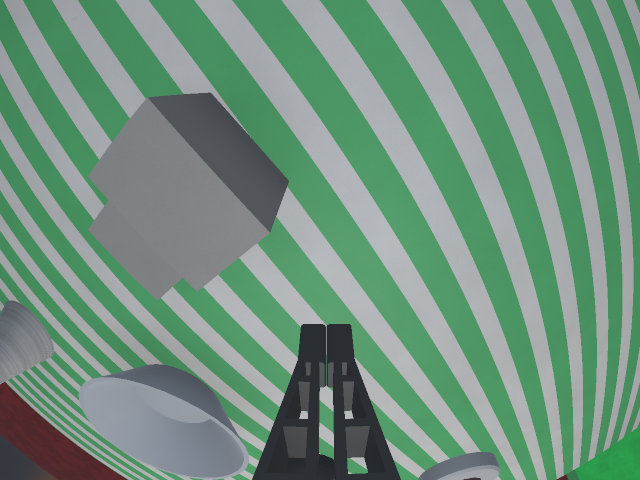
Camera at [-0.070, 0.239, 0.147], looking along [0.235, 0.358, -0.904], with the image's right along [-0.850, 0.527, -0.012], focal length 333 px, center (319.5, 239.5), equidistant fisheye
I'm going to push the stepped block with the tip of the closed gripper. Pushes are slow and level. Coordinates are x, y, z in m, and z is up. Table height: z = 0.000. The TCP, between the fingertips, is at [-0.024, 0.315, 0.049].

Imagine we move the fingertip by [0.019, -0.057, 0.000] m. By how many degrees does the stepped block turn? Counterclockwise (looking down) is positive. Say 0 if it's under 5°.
0

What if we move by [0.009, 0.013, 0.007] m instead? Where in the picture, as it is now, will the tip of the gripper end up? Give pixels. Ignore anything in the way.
[324, 376]

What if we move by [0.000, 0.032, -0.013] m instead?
[360, 360]

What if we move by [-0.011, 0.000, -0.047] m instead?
[345, 265]

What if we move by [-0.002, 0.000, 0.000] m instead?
[331, 334]
